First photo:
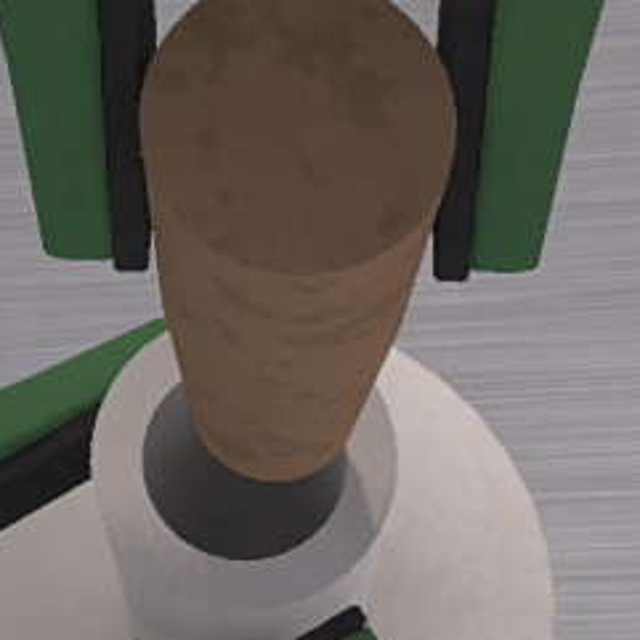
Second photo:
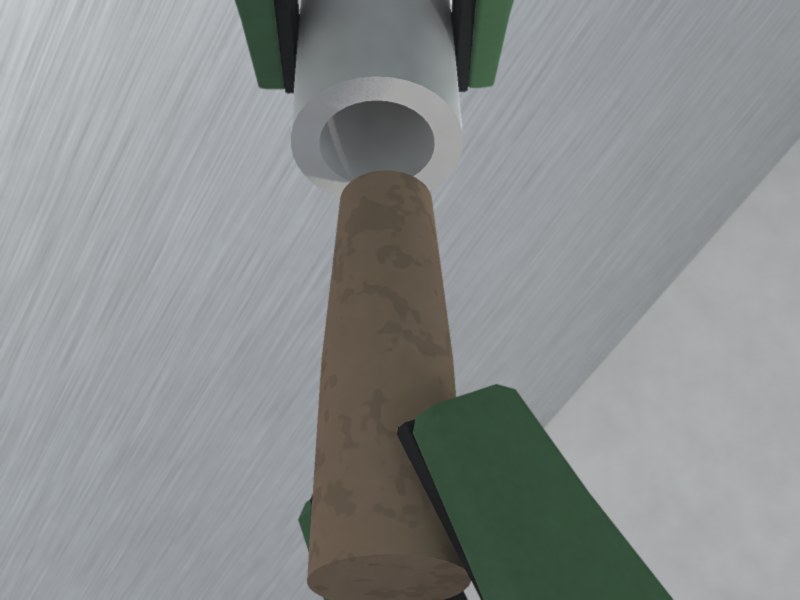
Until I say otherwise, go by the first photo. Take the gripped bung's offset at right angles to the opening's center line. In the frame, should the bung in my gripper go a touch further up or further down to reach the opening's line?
down

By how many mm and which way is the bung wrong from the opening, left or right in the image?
1.8 mm right
